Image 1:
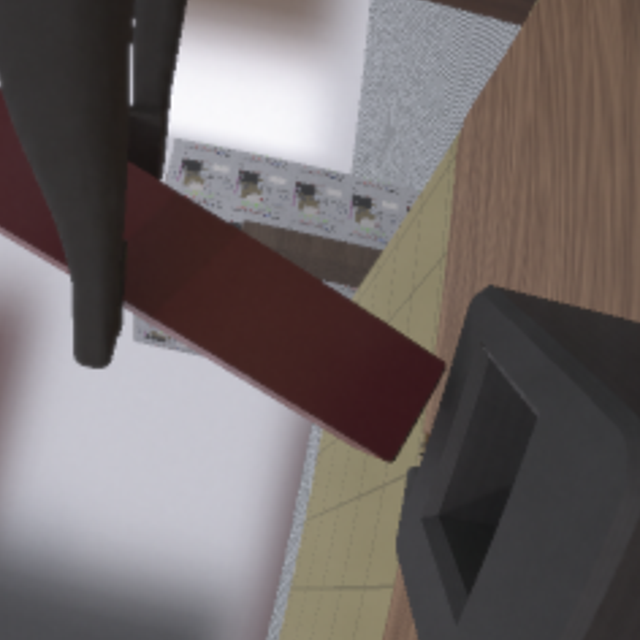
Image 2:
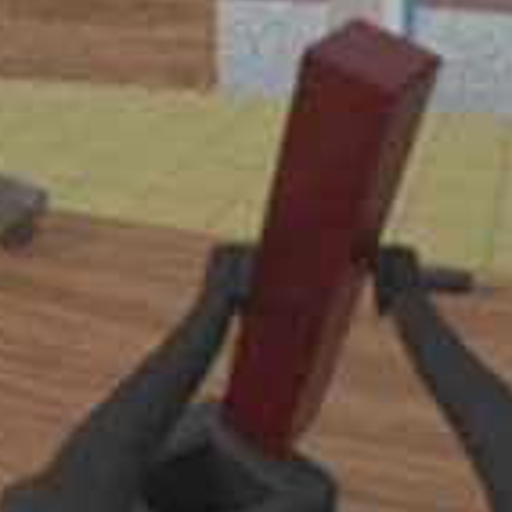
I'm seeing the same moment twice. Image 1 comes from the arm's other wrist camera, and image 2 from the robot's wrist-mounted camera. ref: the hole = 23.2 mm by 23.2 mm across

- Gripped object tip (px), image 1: [402, 410]
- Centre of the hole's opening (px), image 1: [471, 473]
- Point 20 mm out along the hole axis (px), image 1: [315, 441]
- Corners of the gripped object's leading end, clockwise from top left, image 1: [407, 365], [446, 369], [395, 460], [361, 446]
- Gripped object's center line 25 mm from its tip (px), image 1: [254, 317]
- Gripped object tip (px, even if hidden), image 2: [267, 422]
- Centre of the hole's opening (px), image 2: [197, 481]
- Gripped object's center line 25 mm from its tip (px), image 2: [290, 345]
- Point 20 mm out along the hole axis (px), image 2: [189, 401]
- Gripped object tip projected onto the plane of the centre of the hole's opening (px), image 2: [268, 445]
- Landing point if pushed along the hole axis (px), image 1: [442, 418]
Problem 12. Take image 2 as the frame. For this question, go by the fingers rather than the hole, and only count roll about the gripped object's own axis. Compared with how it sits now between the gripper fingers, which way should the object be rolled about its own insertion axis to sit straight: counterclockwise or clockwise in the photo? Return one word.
counterclockwise
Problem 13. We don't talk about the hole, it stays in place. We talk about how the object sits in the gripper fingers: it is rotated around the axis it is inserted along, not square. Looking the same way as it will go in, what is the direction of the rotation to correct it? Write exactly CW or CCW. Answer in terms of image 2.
CCW
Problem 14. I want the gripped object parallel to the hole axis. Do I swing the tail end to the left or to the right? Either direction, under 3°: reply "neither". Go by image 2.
Left
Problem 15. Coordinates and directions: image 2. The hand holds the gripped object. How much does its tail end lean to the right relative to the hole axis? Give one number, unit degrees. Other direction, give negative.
+9.8
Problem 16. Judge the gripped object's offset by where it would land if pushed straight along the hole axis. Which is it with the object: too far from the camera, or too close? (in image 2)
Too far from the camera, 10.6 mm.
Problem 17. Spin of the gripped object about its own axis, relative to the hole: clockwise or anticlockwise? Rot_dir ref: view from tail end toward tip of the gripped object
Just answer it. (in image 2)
Anticlockwise
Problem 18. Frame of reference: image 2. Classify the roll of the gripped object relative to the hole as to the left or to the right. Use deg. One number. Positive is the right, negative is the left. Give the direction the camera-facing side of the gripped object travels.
+19.1
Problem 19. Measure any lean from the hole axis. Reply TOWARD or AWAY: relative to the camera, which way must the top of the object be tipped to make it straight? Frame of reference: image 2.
AWAY
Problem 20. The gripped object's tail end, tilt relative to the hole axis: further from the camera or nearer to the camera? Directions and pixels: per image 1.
Nearer
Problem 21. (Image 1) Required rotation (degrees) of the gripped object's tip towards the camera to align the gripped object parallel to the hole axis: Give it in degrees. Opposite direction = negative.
+9.2
